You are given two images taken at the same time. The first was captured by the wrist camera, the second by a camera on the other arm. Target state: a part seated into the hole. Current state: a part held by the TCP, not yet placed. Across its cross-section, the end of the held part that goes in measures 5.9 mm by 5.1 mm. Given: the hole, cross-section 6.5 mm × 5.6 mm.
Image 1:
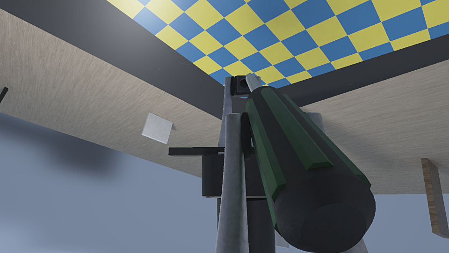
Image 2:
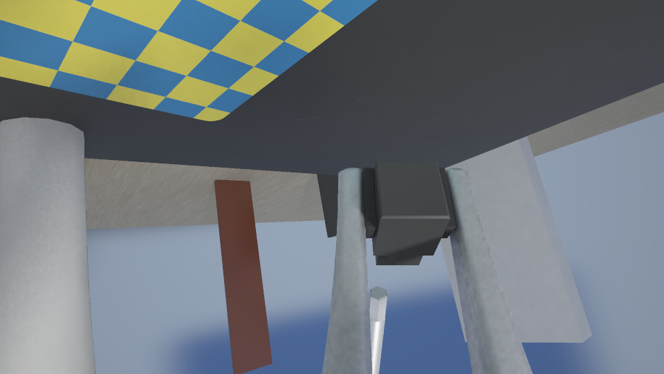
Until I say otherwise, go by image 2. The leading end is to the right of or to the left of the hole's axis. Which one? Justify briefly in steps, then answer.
Leading end at (378, 292), hole at (394, 245)
Gap along the axis ≈ 27.4 mm
Pushed straight in, it lands at (389, 250)
Its miss has a component of 3.8 px to the left
Scale that way ≈ 4.04 px/mm
Offset = 3.8 / 4.04 = 0.9 mm
Final answer: Left

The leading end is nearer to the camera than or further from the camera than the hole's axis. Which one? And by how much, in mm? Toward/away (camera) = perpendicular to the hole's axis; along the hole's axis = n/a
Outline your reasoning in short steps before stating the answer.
Leading end at (378, 292), hole at (394, 245)
Gap along the axis ≈ 27.4 mm
Pushed straight in, it lands at (389, 250)
Its miss has a component of 6.5 px nearer to the camera
Scale that way ≈ 3.46 px/mm
Offset = 6.5 / 3.46 = 1.9 mm
Final answer: Nearer, 1.9 mm

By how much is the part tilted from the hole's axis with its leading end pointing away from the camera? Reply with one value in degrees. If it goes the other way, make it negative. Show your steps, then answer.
Leading end at (378, 292)
30 mm back along its center line: (372, 353)
If it were straight, that would be at (370, 323)
The difference has a component of 29.7 px nearer to the camera
At about 2.81 px/mm, that's 29.7 / 2.81 = 10.6 mm
Its back end leans asin(10.6 / 30) = 21° that way, so its leading end points further from the camera
Final answer: 21

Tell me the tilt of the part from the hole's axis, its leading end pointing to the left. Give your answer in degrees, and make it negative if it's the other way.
7
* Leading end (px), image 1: (249, 77)
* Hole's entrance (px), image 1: (244, 83)
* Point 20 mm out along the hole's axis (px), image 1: (246, 77)
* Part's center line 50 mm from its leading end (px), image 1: (260, 97)
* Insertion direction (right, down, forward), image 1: [0.01, 0.01, 1.00]
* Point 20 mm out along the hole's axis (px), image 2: (385, 277)
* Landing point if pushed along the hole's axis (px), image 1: (246, 85)

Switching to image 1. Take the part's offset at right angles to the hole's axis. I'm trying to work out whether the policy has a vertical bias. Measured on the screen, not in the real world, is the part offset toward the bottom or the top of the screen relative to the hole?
Bottom

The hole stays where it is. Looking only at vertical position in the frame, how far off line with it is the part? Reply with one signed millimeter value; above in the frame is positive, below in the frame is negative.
-1.5 mm
